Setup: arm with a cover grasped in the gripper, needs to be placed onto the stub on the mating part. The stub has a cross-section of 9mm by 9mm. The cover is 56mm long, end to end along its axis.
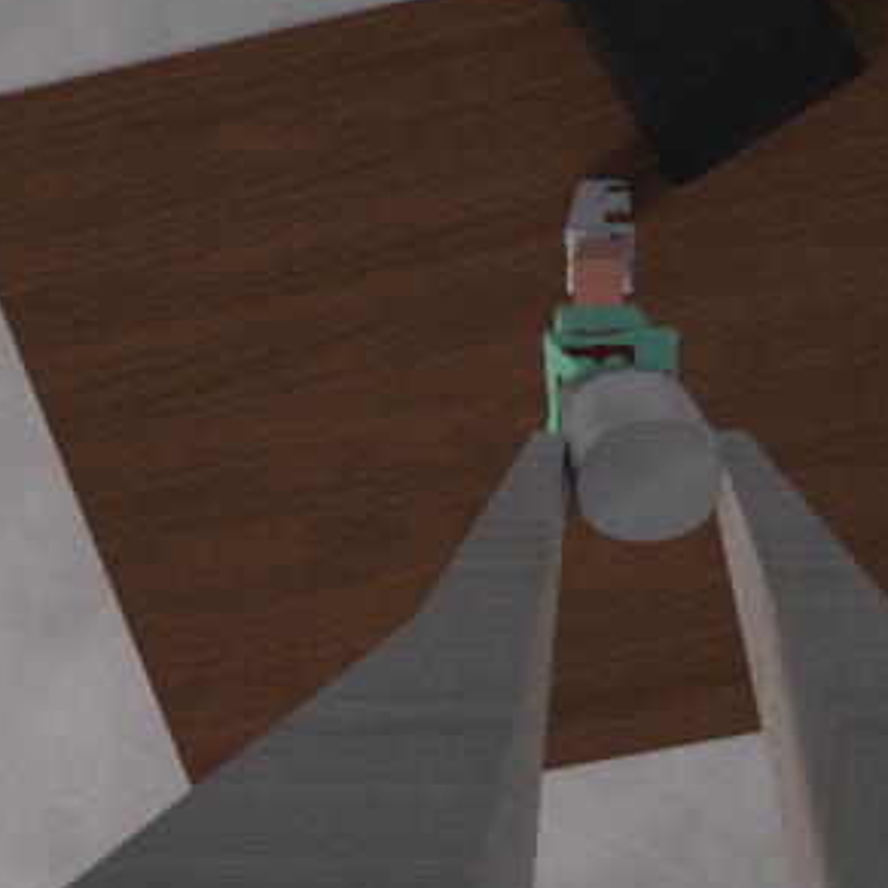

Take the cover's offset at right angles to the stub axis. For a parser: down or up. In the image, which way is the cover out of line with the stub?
down

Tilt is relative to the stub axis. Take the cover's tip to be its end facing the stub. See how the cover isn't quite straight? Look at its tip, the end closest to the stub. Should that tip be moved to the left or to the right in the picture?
Right

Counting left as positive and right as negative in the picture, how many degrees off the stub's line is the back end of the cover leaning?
-6.3°
